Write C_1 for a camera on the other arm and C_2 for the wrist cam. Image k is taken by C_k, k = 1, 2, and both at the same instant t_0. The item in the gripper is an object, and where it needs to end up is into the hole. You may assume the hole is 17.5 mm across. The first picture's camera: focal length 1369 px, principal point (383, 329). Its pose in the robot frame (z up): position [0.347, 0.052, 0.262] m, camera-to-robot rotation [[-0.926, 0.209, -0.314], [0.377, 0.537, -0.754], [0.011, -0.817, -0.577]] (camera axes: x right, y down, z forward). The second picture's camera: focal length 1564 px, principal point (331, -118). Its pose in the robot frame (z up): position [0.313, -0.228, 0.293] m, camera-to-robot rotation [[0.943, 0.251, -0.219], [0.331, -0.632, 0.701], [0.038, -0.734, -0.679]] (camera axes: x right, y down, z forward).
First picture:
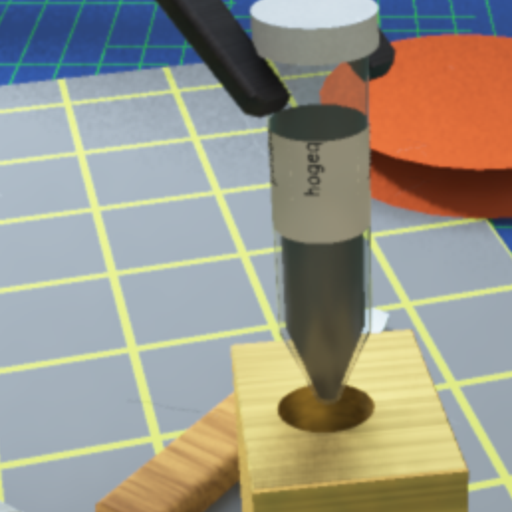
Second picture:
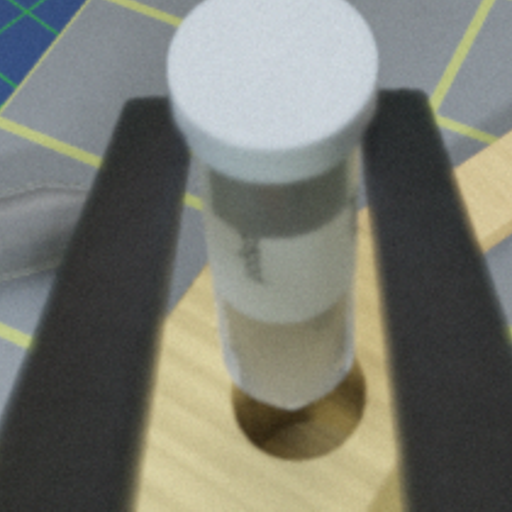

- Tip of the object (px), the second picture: (291, 393)
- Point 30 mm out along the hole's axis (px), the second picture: (285, 286)
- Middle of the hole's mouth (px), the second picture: (298, 393)
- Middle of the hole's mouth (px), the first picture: (326, 407)
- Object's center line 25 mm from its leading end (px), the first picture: (323, 275)
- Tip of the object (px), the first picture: (327, 398)
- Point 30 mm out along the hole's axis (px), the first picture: (320, 254)
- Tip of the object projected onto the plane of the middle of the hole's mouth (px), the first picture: (328, 404)

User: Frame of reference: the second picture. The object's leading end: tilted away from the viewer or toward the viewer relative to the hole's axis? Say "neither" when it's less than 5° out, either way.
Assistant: neither

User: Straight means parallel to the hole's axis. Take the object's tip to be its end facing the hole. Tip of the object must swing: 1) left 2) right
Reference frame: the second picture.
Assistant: 2

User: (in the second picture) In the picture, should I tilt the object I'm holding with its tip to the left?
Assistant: No
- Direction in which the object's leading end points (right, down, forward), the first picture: [0.01, 0.86, 0.50]
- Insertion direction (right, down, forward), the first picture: [0.01, 0.89, 0.46]
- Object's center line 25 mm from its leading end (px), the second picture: (285, 299)
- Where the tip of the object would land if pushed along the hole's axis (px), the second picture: (291, 397)
